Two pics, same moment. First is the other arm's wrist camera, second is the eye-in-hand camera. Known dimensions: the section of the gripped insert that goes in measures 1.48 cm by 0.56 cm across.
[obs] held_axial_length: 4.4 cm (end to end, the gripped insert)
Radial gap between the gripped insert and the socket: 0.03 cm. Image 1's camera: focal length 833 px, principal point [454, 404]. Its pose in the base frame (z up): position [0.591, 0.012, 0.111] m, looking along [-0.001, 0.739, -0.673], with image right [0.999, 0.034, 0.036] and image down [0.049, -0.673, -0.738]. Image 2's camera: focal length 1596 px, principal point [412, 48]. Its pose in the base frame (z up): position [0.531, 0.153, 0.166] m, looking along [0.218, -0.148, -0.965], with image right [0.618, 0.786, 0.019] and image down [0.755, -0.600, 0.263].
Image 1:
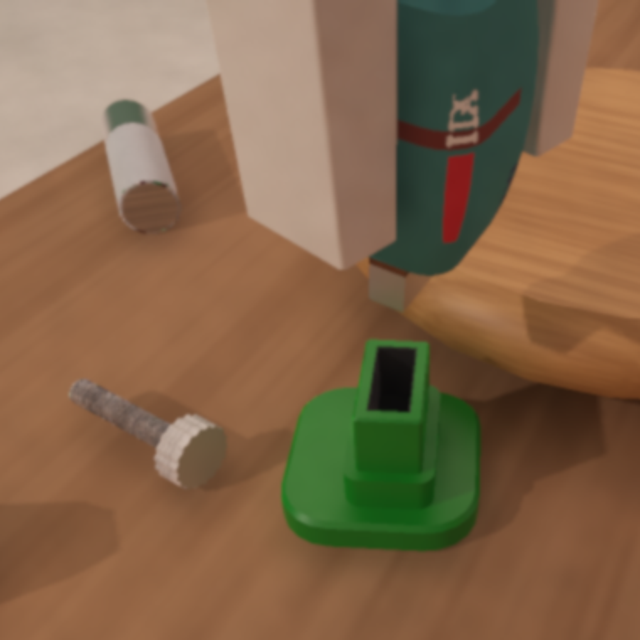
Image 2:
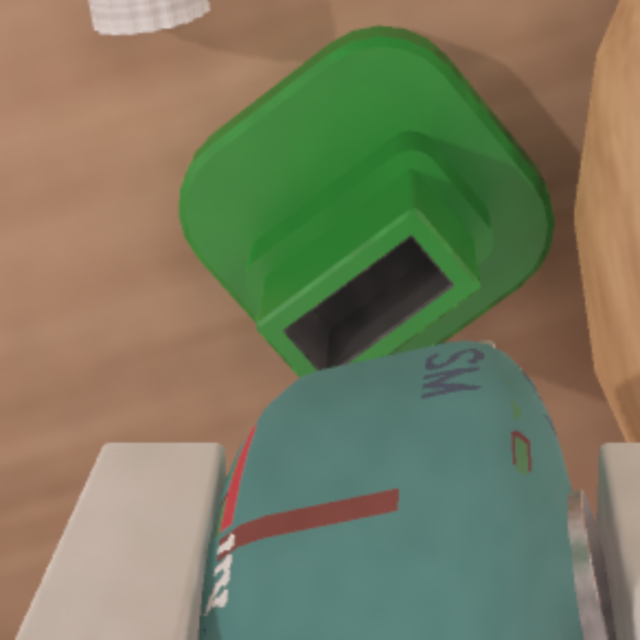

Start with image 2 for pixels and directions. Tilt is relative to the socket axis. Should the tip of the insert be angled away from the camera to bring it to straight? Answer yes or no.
yes
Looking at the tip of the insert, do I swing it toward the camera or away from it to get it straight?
Away
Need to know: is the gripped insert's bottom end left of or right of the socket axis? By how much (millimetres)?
Right, 4.4 mm
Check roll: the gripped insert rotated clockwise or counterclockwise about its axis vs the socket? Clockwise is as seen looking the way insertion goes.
Clockwise
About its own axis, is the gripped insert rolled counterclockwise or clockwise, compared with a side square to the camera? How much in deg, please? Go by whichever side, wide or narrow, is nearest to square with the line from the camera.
Counterclockwise, 16.6°
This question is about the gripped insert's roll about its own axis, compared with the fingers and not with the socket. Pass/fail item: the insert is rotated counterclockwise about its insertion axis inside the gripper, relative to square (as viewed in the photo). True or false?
True
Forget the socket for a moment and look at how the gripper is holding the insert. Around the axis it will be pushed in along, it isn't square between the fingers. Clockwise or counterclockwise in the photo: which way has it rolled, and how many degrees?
counterclockwise, 14.9 degrees
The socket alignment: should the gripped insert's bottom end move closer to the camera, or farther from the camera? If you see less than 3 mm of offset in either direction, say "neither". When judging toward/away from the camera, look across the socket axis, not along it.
neither
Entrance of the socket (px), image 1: [393, 377]
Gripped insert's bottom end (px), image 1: [409, 279]
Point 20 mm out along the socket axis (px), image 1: [391, 271]
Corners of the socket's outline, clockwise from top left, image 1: [378, 346], [415, 348], [408, 411], [368, 409]
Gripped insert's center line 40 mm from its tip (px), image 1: [427, 6]
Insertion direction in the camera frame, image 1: [-0.04, 0.74, 0.67]
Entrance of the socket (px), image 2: [368, 308]
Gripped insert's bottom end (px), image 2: [417, 382]
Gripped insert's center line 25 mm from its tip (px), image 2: [410, 578]
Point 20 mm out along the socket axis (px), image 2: [366, 408]
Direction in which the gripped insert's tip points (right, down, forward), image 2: [0.02, -0.37, 0.93]
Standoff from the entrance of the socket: 16.3 mm
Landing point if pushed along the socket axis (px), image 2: [414, 303]
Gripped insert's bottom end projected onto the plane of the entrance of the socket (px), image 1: [409, 363]
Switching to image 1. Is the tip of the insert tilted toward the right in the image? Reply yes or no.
no
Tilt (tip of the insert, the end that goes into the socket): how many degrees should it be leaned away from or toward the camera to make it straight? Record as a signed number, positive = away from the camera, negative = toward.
-6.1°
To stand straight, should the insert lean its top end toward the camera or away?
away
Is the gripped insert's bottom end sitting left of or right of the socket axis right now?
Right
